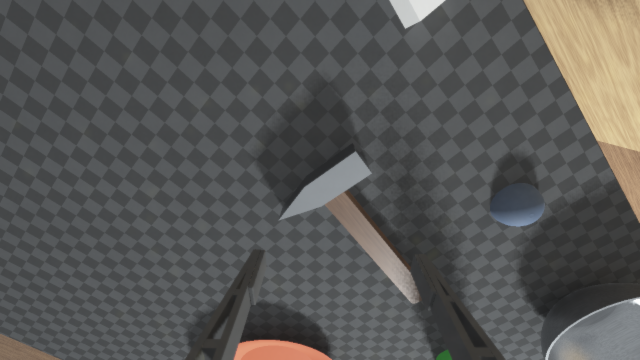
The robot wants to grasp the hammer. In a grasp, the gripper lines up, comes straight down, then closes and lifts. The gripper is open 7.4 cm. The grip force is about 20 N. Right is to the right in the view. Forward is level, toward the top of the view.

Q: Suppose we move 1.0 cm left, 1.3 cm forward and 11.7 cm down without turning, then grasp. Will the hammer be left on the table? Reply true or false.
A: true

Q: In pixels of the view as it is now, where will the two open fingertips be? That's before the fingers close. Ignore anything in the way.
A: [281, 157] and [361, 159]

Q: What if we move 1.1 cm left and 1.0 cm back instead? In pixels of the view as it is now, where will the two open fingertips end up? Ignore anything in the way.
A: [247, 273] and [387, 277]

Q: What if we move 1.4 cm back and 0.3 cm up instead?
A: [267, 281] and [409, 286]
